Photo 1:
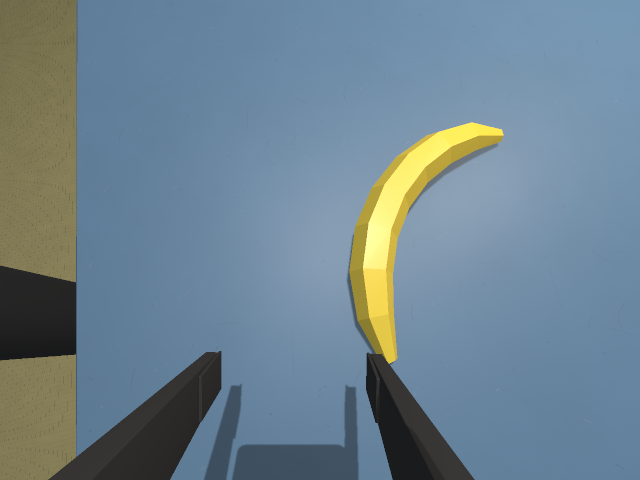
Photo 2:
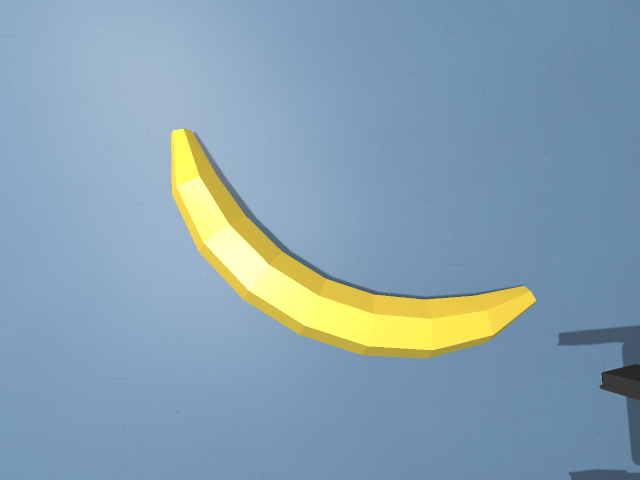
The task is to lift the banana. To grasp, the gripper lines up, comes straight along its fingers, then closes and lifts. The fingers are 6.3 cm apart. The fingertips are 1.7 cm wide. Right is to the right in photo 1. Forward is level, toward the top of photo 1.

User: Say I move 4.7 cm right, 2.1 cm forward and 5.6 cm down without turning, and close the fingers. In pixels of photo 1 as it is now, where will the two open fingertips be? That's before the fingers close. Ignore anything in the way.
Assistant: (325, 324) and (425, 325)

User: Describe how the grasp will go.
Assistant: It slips out of the fingers as they lift.

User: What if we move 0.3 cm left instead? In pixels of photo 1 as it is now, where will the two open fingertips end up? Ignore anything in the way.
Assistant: (215, 369) and (360, 371)

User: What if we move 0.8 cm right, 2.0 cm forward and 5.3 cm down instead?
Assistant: (263, 325) and (365, 326)

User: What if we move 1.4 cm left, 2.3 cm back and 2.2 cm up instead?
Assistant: (157, 448) and (339, 450)

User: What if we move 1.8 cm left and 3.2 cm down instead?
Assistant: (205, 363) and (323, 364)

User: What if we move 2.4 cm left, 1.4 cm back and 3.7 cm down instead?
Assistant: (195, 390) and (313, 391)

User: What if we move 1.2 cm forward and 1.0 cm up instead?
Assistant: (217, 341) and (368, 343)

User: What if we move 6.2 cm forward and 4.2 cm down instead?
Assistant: (250, 255) and (351, 256)

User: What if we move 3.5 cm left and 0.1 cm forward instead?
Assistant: (141, 366) and (286, 367)
